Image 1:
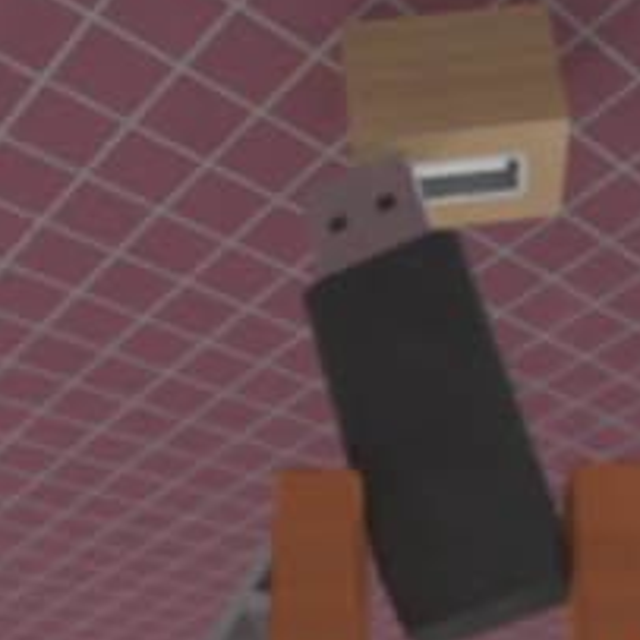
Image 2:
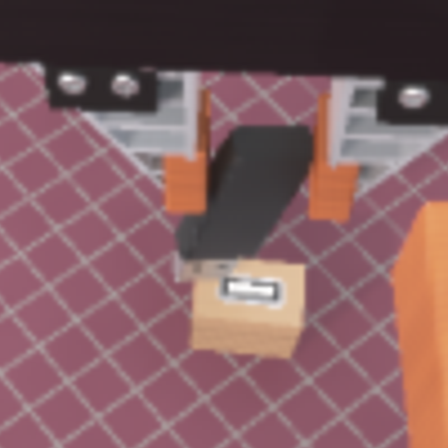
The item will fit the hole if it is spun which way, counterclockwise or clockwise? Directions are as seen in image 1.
clockwise

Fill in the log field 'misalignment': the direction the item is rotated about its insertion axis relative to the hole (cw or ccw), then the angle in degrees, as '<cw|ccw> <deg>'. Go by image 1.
ccw 15

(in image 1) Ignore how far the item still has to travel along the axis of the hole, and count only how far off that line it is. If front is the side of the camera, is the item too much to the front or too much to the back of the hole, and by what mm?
Too much to the front, 3.0 mm.

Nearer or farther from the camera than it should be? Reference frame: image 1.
nearer

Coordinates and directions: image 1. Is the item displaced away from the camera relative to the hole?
No

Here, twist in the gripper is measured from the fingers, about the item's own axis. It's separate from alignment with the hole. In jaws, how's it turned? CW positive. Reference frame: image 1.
-15°

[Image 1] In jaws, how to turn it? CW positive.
+15°

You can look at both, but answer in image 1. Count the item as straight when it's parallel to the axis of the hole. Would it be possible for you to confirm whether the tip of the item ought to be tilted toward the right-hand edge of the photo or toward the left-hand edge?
It ought to be tilted toward the right-hand edge.

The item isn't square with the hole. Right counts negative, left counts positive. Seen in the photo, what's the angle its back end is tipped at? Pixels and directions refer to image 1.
-9°

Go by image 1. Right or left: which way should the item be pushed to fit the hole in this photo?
It should be pushed to the right.
